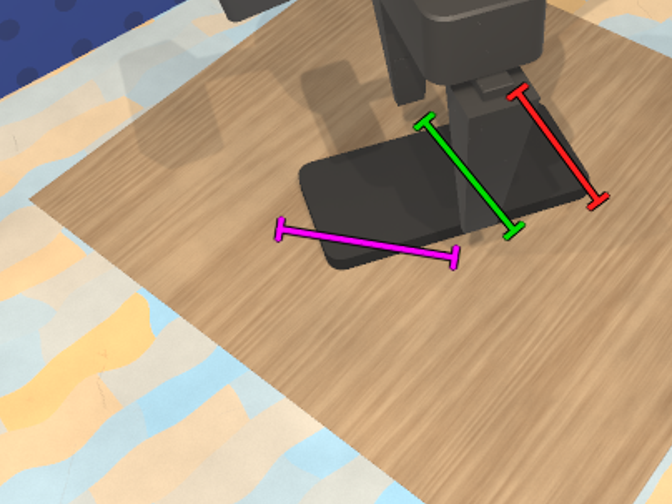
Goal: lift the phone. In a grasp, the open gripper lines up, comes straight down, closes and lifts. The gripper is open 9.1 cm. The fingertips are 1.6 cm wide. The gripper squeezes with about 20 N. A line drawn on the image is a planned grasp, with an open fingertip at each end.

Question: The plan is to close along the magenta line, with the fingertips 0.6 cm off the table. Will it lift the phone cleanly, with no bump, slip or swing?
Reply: No
